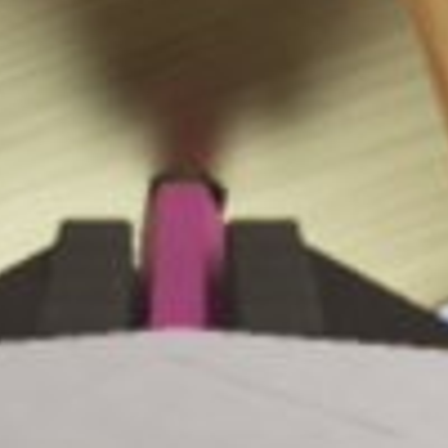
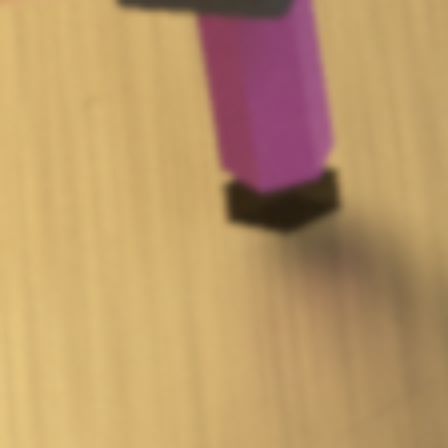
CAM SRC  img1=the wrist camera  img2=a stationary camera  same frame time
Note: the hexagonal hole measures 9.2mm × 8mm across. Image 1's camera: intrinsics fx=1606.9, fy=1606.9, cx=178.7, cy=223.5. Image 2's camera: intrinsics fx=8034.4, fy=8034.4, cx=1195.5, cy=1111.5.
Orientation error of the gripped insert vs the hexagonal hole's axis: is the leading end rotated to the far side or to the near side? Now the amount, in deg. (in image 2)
0°
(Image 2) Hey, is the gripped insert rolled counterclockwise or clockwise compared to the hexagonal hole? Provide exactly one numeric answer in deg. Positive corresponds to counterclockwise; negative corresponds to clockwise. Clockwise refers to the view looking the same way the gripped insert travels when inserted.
-20
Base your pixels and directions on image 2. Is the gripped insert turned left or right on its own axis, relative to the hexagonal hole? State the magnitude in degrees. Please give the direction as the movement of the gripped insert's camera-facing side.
20° left
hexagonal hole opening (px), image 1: (185, 205)
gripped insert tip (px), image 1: (182, 217)
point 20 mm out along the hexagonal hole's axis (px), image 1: (183, 266)
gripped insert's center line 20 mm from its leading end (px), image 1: (180, 280)
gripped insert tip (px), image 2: (278, 159)
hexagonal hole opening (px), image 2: (283, 195)
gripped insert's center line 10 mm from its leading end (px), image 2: (259, 41)
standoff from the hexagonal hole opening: 3.4 mm
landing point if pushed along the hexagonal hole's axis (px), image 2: (284, 198)
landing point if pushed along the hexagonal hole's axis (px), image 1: (182, 207)
